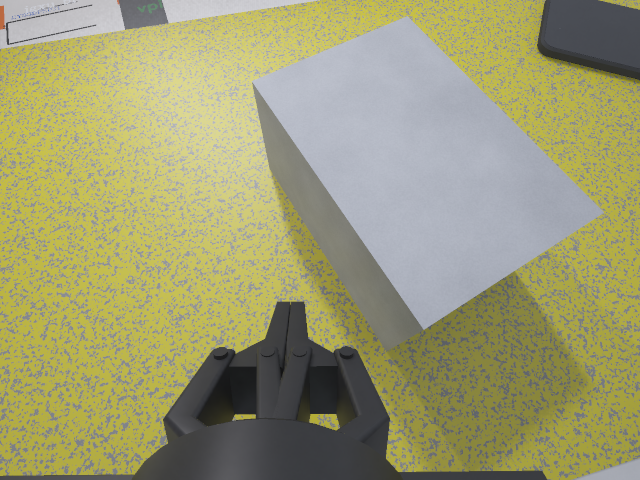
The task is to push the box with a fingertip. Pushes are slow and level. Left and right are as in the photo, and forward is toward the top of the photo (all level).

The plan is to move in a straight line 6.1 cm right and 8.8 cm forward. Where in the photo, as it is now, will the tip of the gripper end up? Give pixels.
[414, 151]

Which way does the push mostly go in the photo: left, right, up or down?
up

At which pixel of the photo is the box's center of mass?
[396, 185]

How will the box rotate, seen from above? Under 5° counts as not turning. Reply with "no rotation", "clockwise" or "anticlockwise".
no rotation

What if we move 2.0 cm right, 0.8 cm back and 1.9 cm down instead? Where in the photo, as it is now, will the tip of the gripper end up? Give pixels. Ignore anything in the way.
[335, 345]

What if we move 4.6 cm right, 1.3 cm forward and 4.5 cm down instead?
[380, 313]

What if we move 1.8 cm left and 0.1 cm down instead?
[249, 322]

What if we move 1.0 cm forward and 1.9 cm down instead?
[294, 308]
